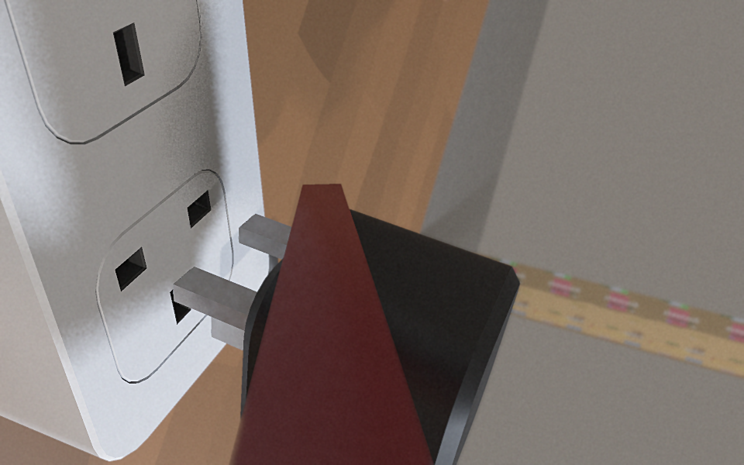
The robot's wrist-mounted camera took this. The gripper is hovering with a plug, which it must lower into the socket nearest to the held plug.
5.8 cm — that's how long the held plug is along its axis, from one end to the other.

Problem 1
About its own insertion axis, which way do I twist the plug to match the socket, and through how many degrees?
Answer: Counterclockwise, through 4 degrees.

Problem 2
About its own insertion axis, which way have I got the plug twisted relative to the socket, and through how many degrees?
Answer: Clockwise, through 4 degrees.

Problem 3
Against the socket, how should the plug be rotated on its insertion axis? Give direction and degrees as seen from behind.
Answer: Anticlockwise 4°

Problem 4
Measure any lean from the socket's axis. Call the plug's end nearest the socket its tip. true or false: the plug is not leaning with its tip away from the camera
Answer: true

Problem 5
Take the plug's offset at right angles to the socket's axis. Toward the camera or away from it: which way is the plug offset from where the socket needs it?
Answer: Away

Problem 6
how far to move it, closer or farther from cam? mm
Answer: closer, 2.6 mm

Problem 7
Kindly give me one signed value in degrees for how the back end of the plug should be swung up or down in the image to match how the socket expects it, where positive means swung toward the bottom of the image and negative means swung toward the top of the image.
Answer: -5°

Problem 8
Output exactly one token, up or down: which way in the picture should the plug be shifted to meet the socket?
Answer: up

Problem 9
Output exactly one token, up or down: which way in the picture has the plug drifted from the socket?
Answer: down
